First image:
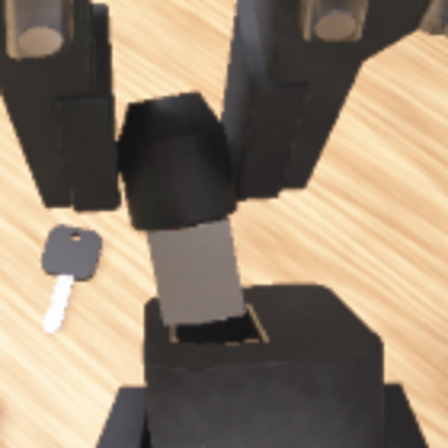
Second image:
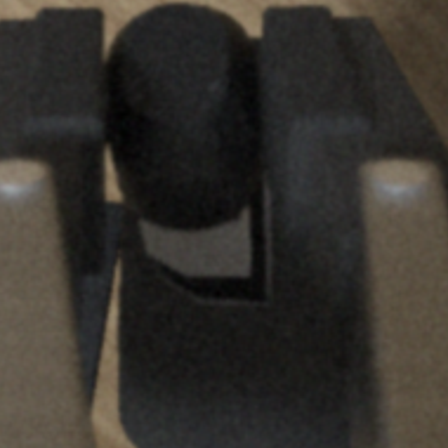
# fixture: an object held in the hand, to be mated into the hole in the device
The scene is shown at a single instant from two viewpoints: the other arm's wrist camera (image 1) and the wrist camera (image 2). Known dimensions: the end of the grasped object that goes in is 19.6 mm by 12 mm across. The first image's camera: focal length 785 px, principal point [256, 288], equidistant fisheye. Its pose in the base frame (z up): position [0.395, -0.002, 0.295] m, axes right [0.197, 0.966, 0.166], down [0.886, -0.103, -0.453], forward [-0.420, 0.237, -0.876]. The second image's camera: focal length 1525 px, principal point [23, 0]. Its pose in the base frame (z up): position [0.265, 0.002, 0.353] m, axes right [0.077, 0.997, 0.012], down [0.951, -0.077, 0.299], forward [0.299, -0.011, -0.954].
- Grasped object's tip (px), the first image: [200, 307]
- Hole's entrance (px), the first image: [214, 325]
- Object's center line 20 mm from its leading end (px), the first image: [177, 181]
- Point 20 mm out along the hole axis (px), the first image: [206, 197]
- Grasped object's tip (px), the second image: [198, 201]
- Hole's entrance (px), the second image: [213, 222]
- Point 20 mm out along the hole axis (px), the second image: [222, 143]
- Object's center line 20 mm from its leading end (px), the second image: [185, 121]
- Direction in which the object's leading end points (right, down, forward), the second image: [0.17, 0.55, 0.82]
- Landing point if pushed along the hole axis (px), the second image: [197, 211]
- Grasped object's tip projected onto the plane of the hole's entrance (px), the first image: [202, 324]
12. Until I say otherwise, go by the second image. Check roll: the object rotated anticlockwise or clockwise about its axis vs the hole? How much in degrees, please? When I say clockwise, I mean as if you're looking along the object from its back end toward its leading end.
0 deg
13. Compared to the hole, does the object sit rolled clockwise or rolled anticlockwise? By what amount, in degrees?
0 deg
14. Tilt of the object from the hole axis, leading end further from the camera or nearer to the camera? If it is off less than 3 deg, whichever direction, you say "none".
none
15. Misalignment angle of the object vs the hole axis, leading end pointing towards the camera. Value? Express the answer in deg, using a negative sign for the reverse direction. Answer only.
-1
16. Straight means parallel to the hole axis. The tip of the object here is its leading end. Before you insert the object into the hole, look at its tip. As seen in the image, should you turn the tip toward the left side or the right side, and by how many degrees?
The left side, 6 degrees
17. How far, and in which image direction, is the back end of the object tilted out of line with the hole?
6° to the left
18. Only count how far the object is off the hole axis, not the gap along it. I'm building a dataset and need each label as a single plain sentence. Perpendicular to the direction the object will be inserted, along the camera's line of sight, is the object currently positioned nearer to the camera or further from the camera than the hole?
It is positioned further from the camera.
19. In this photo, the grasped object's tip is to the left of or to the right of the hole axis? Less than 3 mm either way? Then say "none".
none
